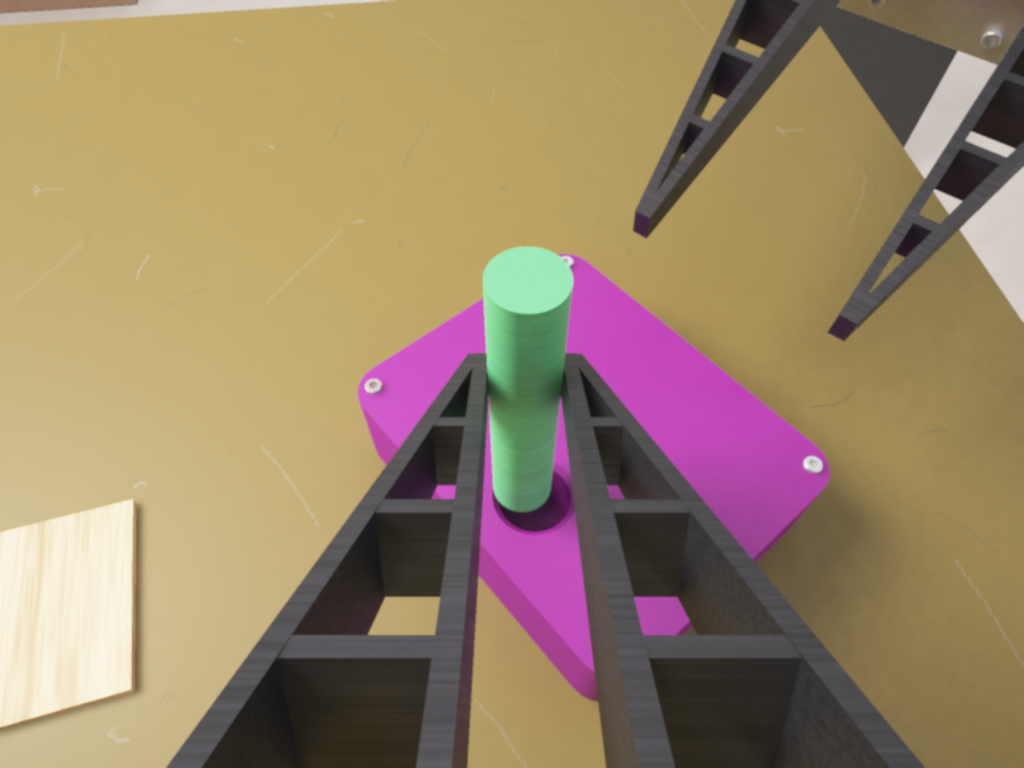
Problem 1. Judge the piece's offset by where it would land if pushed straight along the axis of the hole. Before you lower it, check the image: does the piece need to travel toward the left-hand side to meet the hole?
No

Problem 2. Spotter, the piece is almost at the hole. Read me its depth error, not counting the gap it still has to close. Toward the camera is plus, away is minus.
-1.1 mm

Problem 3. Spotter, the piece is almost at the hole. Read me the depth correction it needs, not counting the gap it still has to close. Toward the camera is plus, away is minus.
+1.1 mm
